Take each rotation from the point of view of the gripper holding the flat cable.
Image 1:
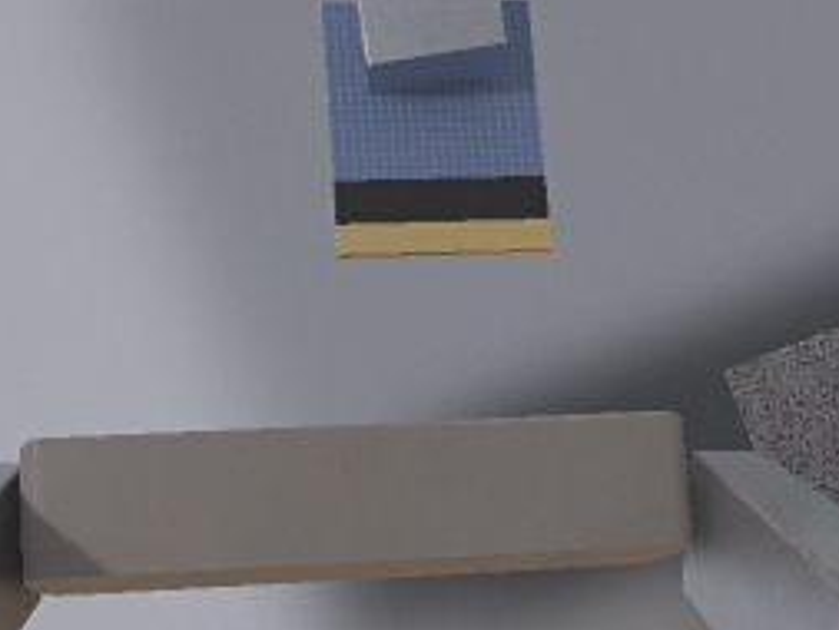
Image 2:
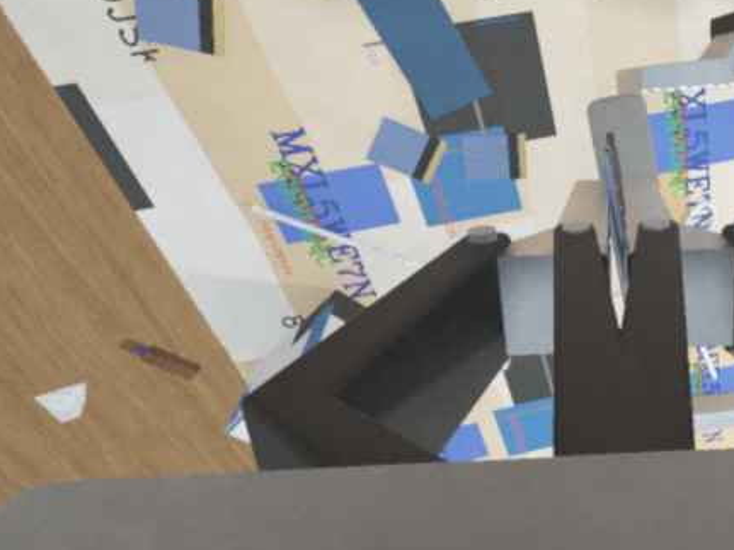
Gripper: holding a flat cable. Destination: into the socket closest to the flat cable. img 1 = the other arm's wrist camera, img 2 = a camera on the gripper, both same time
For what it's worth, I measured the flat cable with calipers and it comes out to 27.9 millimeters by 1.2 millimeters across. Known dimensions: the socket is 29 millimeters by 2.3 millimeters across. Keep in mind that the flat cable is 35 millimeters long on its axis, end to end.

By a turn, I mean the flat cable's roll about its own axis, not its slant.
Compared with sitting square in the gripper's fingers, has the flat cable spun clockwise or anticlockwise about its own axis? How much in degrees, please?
8 degrees anticlockwise

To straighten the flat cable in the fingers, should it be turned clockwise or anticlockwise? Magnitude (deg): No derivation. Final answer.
8 degrees clockwise
